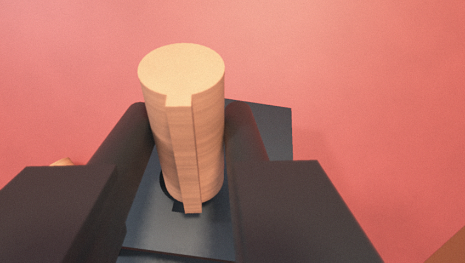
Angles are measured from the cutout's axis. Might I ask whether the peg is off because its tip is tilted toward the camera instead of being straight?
Yes
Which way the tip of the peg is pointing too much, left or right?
It points too much to the right.
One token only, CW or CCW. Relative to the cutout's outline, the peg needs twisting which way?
CW
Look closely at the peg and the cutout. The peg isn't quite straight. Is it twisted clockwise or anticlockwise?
anticlockwise
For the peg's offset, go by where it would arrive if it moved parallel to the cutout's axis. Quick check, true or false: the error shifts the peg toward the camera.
True
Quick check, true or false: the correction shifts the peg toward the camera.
False
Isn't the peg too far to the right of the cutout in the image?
Yes
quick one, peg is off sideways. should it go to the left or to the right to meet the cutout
to the left
